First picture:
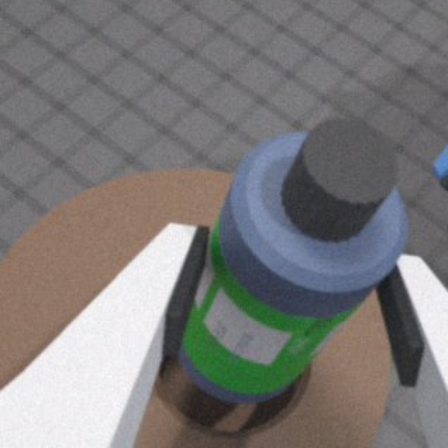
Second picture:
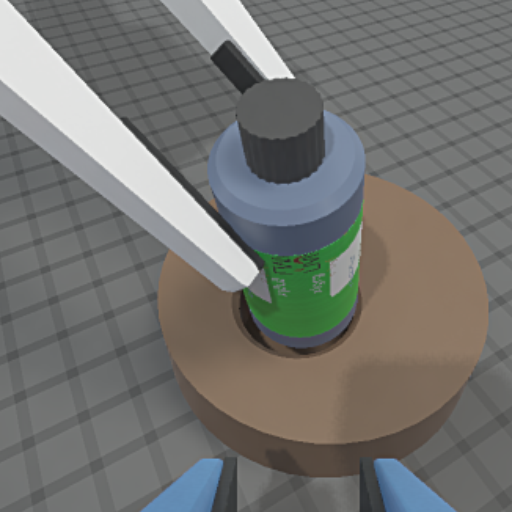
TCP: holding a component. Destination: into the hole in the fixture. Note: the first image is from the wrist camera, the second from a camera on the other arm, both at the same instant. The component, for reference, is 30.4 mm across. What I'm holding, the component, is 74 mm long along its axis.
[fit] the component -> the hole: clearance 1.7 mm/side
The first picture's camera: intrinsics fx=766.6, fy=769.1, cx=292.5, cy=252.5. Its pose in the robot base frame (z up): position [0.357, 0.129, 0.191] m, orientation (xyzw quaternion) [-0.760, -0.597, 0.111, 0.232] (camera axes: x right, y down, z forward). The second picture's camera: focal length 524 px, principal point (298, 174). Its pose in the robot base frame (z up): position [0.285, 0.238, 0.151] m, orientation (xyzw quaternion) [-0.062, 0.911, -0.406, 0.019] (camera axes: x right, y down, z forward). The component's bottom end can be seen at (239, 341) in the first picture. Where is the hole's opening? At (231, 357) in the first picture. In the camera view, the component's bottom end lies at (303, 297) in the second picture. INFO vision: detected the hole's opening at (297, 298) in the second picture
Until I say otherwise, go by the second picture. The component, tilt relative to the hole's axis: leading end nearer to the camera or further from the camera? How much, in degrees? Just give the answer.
Further, 9.5°

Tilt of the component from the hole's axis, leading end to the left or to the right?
Right

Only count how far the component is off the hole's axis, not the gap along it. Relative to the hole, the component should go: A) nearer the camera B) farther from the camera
B

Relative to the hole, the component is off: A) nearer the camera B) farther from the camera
A
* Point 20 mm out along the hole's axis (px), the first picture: (235, 322)
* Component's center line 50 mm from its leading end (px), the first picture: (303, 237)
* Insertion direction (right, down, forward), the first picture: [-0.11, 0.48, 0.87]
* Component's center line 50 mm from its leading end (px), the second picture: (289, 191)
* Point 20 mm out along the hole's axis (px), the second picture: (298, 253)
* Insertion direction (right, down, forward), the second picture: [-0.02, 0.74, 0.67]
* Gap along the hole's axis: 4 mm
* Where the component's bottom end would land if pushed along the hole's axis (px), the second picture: (302, 305)
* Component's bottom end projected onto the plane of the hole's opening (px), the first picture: (238, 347)

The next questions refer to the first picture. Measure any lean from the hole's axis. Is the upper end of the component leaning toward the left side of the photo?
No
